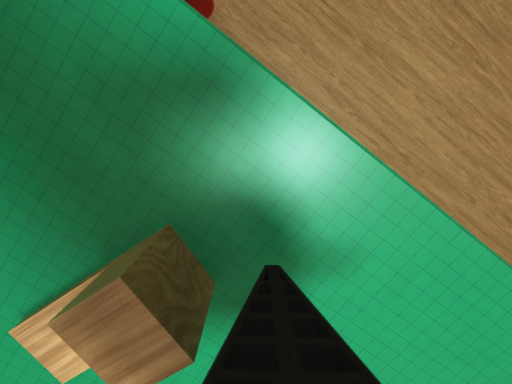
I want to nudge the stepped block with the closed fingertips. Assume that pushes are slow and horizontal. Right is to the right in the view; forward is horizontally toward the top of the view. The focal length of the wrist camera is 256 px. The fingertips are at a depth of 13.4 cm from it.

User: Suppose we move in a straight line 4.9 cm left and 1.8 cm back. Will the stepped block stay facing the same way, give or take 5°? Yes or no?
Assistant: No
